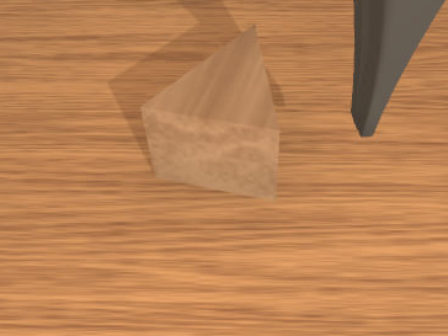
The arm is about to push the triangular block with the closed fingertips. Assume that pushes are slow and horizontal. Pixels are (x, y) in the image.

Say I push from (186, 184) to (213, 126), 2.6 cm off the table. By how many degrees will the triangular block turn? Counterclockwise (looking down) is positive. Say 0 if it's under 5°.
0
